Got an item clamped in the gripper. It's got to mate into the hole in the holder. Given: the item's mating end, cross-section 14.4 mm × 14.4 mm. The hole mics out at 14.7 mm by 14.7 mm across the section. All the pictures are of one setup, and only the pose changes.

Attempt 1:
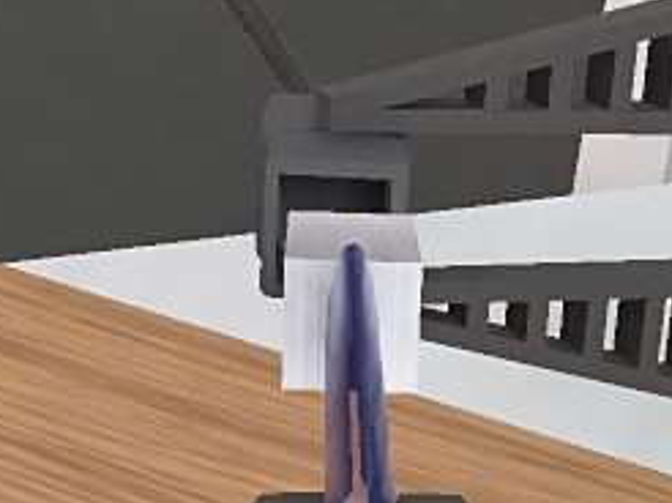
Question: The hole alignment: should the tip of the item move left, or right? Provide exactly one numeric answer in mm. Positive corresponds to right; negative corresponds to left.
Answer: -2
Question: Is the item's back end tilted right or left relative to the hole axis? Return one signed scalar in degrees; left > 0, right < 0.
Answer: 0
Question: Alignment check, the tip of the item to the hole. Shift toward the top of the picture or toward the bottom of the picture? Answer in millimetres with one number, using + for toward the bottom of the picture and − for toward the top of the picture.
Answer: 0
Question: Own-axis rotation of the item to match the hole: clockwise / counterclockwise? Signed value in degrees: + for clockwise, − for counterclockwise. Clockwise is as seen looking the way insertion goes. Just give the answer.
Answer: 1
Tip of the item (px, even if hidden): x=348, y=271
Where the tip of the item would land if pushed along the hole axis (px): x=347, y=229
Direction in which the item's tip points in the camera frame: [-0.04, -0.37, 0.93]

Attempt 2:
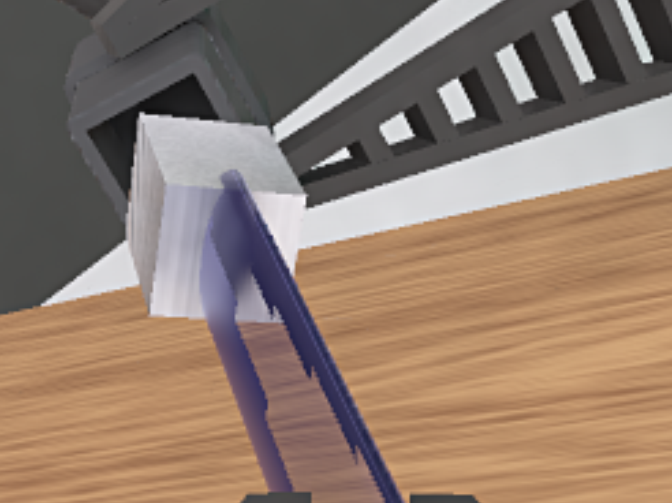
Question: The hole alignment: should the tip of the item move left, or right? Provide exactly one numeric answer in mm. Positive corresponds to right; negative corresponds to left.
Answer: -3
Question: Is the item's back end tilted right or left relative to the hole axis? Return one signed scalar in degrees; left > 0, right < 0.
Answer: -8
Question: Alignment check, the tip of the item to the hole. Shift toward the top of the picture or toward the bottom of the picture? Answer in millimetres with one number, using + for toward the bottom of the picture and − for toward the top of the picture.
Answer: 0
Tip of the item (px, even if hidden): x=194, y=178
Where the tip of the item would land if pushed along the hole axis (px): x=193, y=152
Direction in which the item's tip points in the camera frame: [-0.26, -0.50, 0.83]

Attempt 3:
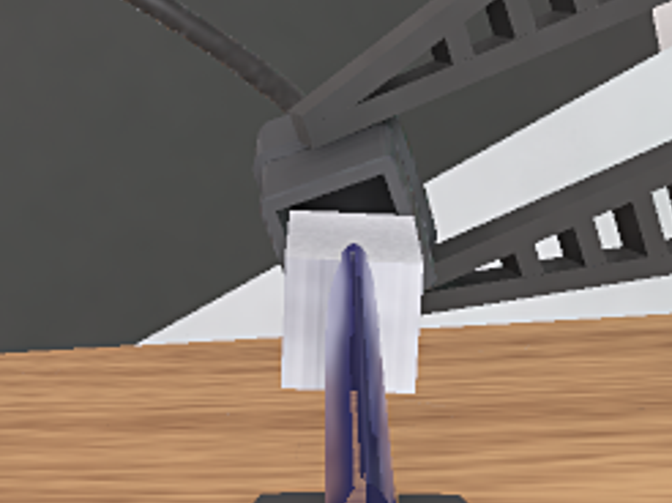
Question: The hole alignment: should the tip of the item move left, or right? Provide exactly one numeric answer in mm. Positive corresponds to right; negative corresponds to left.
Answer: 0
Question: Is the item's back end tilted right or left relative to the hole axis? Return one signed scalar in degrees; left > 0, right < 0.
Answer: 0
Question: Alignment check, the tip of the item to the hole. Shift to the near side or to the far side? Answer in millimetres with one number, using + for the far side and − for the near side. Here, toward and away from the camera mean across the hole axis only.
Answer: 2
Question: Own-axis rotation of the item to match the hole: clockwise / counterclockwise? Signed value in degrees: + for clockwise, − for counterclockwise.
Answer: -22
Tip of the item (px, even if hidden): x=348, y=271
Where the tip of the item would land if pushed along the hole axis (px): x=346, y=230
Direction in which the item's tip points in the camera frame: [-0.04, -0.37, 0.93]

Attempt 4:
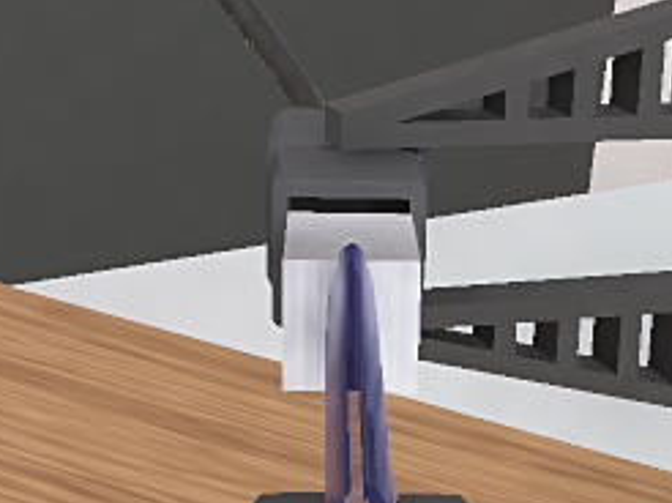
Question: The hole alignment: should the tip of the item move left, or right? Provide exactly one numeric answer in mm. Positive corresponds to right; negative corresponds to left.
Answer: 0
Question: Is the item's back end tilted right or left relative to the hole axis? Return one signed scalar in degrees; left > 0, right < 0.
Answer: 0
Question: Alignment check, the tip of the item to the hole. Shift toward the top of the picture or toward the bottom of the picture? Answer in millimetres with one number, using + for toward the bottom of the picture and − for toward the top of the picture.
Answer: 0
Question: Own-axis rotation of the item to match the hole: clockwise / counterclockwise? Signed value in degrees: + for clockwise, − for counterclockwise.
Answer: 0
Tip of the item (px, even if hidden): x=348, y=271
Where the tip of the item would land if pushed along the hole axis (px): x=348, y=256
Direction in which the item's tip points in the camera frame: [-0.04, -0.37, 0.93]

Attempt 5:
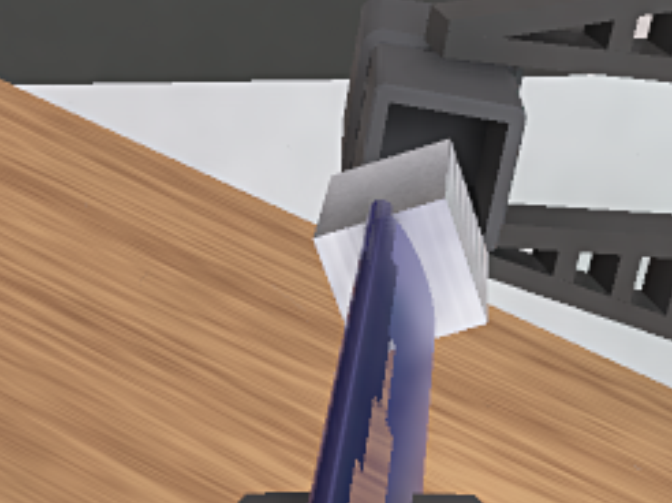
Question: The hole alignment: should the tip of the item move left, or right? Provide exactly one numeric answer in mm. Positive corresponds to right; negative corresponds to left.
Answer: 4
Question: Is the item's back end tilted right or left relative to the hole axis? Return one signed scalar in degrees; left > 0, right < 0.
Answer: 4
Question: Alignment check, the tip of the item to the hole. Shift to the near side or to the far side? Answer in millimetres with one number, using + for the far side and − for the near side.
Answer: -1
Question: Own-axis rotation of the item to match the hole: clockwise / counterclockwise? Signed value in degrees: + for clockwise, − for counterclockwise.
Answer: 29
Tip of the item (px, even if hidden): x=410, y=212
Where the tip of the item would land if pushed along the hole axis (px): x=408, y=185
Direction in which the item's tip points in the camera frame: [0.05, -0.45, 0.89]

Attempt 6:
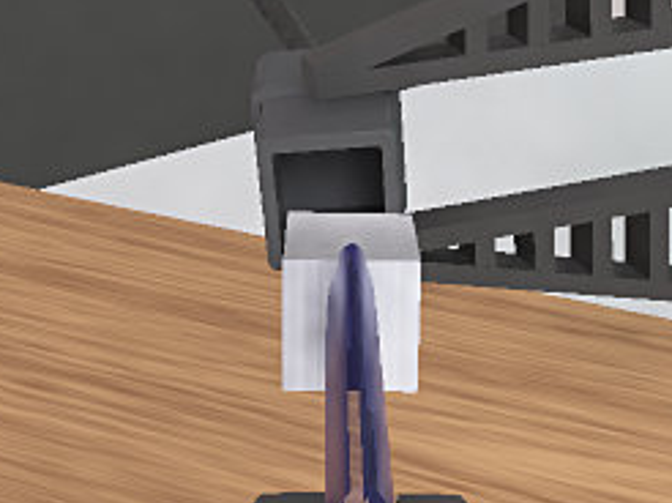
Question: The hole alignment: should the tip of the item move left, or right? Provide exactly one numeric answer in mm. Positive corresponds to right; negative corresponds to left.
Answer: -2
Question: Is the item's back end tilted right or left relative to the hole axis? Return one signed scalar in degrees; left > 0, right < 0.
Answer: 0
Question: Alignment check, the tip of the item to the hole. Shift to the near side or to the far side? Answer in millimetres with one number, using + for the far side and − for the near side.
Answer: 1
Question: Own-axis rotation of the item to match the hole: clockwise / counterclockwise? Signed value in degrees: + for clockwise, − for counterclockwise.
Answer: -5
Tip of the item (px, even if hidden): x=348, y=271
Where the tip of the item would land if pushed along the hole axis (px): x=345, y=193
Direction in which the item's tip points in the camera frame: [-0.04, -0.37, 0.93]

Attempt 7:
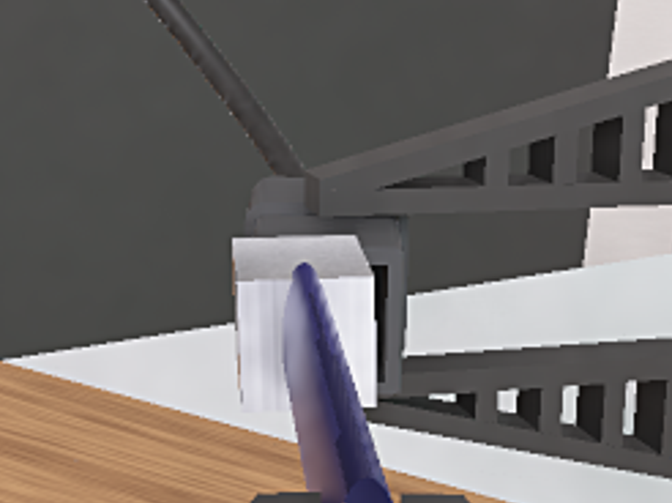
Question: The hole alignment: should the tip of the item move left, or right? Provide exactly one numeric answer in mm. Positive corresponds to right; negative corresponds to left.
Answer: 4
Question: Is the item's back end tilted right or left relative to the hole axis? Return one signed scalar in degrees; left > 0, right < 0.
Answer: -5
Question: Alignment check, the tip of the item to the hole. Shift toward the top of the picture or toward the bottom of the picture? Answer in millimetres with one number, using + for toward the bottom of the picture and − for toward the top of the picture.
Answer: 4
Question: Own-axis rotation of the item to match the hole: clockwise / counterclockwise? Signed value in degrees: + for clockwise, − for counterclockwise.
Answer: 2
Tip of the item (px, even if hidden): x=295, y=295
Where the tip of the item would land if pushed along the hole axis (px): x=295, y=290
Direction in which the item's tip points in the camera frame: [-0.13, -0.33, 0.94]

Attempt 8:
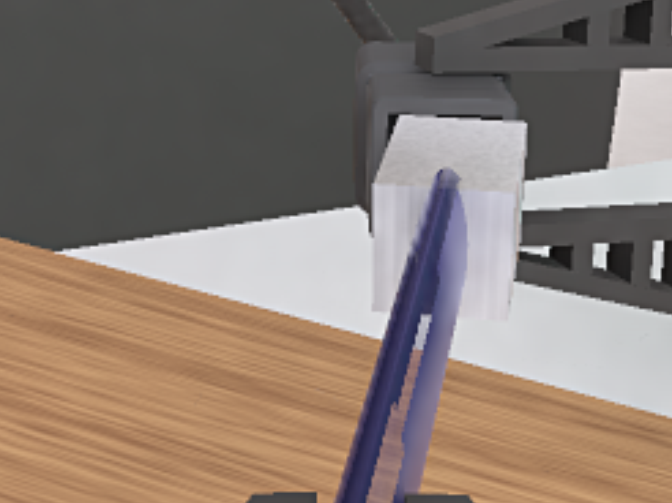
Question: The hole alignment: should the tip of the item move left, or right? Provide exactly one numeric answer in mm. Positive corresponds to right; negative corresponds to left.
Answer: -1
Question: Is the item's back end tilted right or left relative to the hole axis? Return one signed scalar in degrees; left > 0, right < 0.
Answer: 10
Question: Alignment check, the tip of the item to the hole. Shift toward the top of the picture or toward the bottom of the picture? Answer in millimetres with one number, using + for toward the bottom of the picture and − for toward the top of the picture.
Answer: 4
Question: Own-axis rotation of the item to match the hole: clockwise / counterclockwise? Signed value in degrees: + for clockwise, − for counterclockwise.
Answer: 0
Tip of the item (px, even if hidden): x=461, y=176
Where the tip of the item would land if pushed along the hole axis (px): x=448, y=140
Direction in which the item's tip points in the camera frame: [0.12, -0.50, 0.86]
